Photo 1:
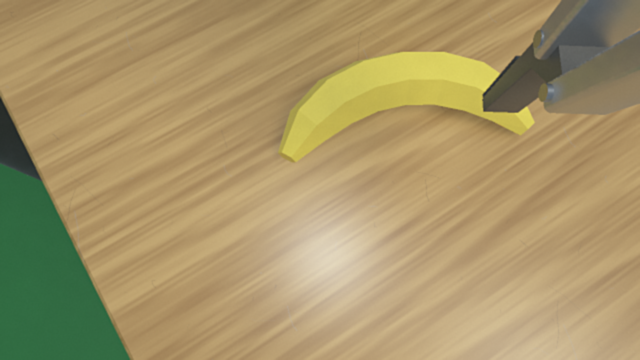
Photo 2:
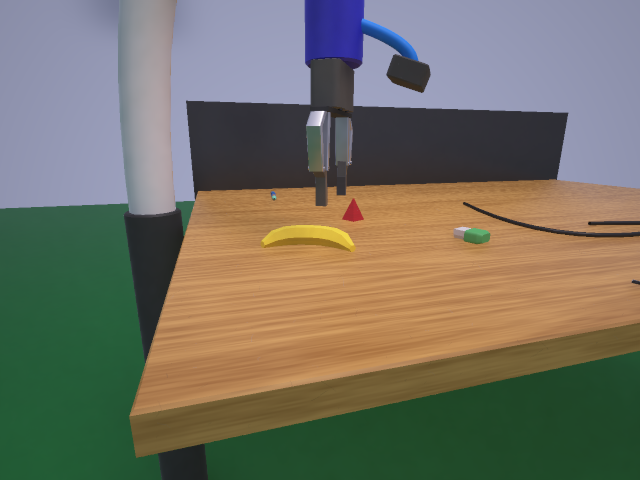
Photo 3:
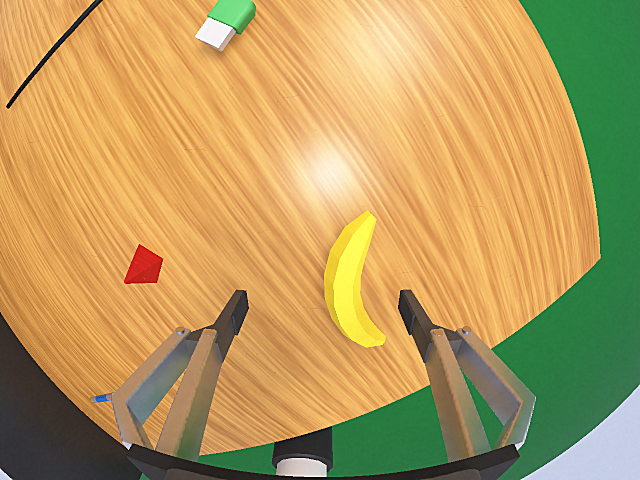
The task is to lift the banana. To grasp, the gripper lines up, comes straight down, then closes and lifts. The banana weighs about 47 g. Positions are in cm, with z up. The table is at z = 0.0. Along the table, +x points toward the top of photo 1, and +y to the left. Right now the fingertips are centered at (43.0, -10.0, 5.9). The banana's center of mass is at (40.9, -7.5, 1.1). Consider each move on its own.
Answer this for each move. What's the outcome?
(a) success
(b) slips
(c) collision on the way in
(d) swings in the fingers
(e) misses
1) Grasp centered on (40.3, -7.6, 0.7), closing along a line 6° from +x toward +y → a
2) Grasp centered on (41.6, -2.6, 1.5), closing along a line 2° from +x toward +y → b
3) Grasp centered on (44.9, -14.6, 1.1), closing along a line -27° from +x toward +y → c
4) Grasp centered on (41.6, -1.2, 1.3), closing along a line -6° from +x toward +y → e
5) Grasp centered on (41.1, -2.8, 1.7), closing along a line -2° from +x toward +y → b
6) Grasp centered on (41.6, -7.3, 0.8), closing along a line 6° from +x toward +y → a
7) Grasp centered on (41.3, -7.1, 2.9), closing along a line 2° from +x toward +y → e
